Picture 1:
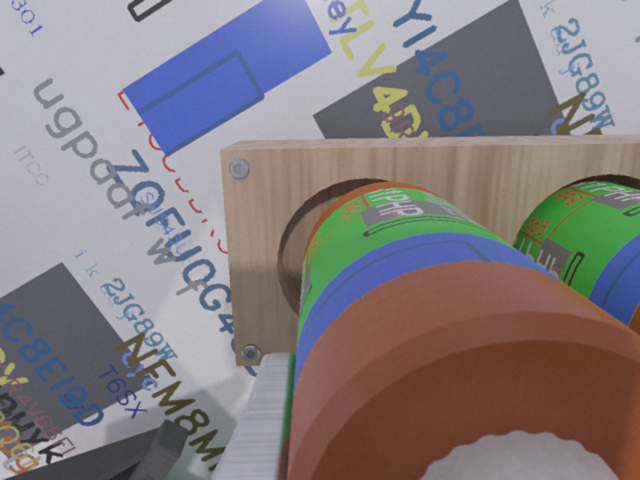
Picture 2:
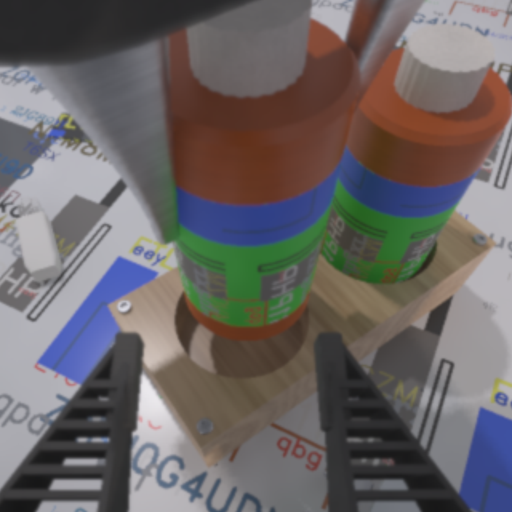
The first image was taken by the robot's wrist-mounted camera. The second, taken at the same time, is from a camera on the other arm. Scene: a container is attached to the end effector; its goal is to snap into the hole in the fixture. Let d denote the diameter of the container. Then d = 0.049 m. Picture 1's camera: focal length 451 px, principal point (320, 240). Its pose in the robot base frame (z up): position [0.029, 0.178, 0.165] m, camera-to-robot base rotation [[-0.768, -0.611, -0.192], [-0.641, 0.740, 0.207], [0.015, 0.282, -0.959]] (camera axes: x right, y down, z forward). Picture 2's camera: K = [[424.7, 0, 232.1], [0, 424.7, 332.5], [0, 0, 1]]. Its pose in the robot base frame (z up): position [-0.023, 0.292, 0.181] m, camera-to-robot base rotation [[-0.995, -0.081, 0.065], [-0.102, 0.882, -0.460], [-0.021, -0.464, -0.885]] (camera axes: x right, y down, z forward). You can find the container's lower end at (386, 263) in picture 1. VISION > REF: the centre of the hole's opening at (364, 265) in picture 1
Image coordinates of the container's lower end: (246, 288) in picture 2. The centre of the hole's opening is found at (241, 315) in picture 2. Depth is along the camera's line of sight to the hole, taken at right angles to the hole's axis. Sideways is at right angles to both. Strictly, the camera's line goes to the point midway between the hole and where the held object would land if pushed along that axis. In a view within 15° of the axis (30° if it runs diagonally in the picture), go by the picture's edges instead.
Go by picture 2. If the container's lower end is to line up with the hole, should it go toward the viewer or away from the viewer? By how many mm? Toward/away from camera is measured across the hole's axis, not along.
toward, 6.5 mm
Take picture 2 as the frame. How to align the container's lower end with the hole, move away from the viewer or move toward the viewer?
toward
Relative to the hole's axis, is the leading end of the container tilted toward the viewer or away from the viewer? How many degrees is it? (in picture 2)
0°
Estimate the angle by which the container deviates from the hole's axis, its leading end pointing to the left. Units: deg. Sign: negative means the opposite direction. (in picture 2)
0
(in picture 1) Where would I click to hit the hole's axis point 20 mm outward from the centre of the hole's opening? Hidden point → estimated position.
(372, 289)
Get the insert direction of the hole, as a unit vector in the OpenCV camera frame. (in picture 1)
[-0.02, -0.28, 0.96]
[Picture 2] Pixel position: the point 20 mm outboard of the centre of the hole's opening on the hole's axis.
(241, 288)
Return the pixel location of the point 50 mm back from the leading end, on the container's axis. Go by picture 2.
(247, 193)
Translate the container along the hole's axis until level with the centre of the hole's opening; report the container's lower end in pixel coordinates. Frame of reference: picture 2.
(246, 302)
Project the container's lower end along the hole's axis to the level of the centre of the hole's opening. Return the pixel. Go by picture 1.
(381, 252)
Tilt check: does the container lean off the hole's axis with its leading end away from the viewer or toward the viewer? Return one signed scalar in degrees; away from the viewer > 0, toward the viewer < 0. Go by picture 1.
0
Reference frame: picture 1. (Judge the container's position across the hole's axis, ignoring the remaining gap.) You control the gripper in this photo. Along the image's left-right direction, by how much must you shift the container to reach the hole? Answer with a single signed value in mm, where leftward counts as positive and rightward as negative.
+6.5 mm
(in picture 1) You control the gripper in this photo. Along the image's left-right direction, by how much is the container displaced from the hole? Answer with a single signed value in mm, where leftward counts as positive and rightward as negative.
-6.5 mm
